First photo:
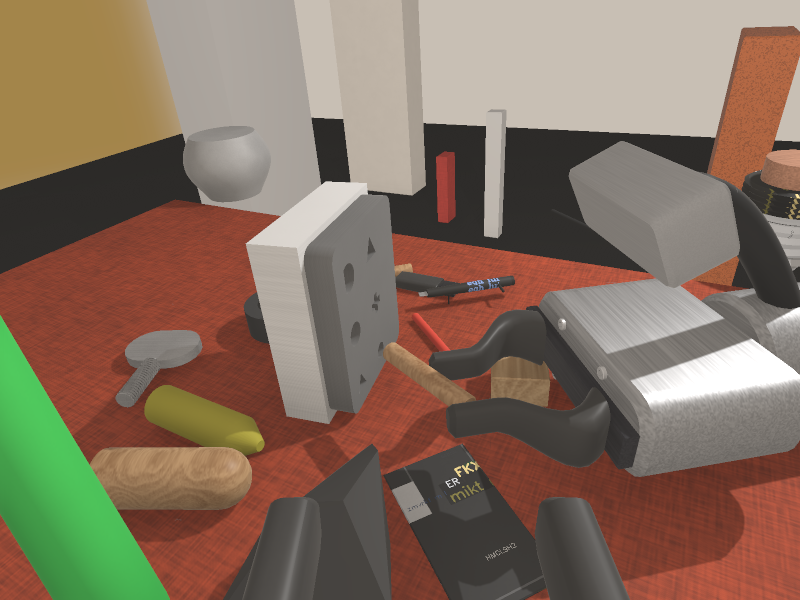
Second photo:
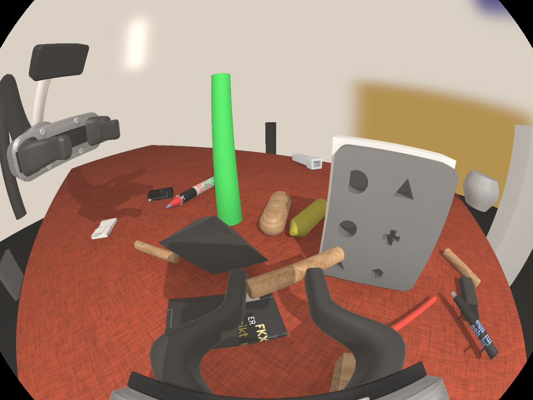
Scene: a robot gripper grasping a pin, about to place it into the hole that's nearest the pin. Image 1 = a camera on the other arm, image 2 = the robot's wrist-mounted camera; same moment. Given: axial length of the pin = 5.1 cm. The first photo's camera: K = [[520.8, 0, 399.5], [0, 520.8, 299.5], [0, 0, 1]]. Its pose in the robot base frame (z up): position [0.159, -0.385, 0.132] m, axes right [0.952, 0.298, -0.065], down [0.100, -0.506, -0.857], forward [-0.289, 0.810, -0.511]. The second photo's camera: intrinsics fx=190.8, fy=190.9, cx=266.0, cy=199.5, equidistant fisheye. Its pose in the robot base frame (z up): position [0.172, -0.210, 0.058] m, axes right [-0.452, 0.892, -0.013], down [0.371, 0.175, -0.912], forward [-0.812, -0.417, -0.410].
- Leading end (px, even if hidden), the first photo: (390, 350)
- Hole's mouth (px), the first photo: (355, 333)
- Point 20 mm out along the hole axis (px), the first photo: (397, 339)
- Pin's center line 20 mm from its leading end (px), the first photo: (417, 370)
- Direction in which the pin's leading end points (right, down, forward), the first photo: [-0.59, -0.34, 0.73]
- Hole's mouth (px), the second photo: (347, 229)
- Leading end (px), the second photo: (339, 253)
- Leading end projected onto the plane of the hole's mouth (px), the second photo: (343, 236)
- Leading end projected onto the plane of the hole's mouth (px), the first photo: (355, 346)
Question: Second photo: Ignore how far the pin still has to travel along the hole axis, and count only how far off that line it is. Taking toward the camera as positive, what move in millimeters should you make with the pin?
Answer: 6 mm
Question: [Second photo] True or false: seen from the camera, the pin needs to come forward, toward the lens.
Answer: True
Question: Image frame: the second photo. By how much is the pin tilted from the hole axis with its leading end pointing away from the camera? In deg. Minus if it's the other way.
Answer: 3.8
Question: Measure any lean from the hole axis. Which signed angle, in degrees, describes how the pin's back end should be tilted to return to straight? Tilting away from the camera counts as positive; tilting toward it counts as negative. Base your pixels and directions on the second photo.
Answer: +3.8°
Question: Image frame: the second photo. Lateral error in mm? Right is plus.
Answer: -2 mm
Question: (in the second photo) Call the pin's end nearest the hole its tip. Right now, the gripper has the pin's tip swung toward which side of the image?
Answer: Right
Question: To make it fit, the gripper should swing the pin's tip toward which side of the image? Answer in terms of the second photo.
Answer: Left
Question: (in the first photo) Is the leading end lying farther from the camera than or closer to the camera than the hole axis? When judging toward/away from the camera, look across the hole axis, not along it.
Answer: Farther
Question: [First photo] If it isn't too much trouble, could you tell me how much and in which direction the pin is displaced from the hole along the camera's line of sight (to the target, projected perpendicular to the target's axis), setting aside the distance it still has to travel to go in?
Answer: 2 mm away from the camera
